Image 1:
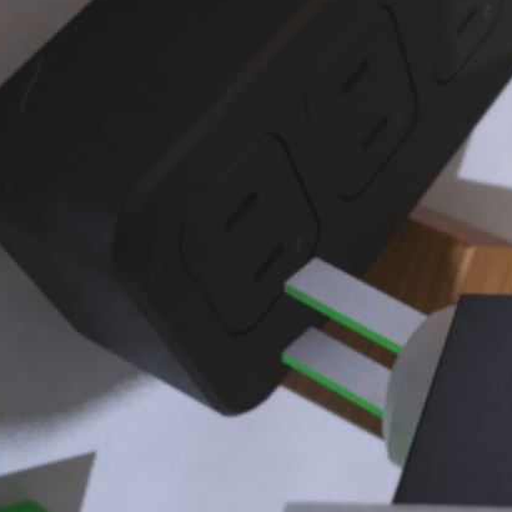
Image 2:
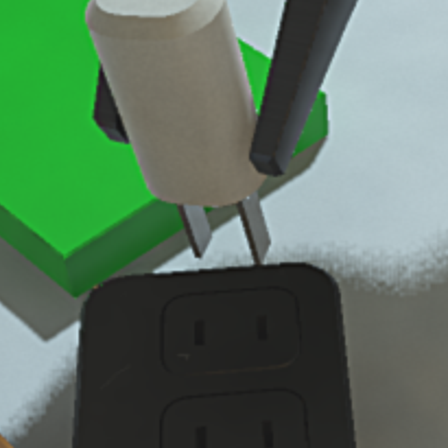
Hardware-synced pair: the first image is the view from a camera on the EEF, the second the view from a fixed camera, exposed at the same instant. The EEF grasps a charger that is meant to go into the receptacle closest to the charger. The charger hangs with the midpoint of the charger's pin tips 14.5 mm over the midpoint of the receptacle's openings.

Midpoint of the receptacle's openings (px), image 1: [255, 238]
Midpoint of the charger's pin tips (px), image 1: [296, 308]
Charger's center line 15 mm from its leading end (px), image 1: [389, 360]
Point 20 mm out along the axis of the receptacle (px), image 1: [367, 290]
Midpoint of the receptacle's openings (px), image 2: [230, 330]
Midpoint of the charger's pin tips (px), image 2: [233, 251]
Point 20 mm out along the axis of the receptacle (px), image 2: [219, 260]
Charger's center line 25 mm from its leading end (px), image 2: [203, 156]
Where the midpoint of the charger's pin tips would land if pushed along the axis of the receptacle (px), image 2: [241, 301]
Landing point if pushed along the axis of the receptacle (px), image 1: [215, 269]

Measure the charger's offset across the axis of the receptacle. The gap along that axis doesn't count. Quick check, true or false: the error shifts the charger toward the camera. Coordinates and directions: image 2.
False

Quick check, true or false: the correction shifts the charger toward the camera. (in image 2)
True

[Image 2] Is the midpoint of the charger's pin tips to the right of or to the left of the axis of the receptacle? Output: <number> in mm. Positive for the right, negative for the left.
3.1

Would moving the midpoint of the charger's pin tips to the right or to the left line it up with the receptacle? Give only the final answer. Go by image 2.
Left

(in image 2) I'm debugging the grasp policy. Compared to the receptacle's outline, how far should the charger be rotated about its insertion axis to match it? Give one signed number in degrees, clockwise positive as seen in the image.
-21°

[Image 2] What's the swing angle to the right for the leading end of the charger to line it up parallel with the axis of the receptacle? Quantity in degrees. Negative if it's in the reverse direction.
-7

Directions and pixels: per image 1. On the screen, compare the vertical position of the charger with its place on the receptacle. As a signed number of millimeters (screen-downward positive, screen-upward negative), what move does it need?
-6.3 mm

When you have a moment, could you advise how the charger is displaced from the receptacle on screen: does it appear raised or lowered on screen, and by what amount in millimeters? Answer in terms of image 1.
Lowered, 6.3 mm

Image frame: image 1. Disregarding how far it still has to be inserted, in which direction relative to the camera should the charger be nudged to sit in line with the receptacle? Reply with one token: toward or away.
away

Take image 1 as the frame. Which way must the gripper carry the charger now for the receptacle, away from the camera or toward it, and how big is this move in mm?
Away from the camera, 5.1 mm.
